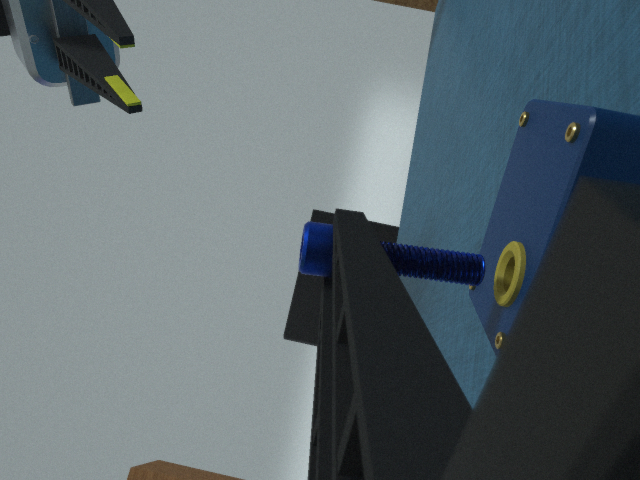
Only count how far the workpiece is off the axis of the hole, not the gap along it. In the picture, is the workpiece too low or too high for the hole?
It's too low in the picture.
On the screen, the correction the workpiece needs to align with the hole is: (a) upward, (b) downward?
(a) upward
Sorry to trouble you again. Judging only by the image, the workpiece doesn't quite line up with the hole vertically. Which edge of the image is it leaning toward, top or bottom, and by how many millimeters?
Bottom, 0.6 mm
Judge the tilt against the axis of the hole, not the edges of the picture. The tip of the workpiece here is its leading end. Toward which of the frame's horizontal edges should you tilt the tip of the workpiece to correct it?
Toward the bottom edge
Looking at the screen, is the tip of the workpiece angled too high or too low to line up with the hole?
Too high
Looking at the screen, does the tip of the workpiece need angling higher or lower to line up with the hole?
Lower
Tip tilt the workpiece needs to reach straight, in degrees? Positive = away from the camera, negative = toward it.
-7°
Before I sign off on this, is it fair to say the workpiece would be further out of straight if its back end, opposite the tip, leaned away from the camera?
No
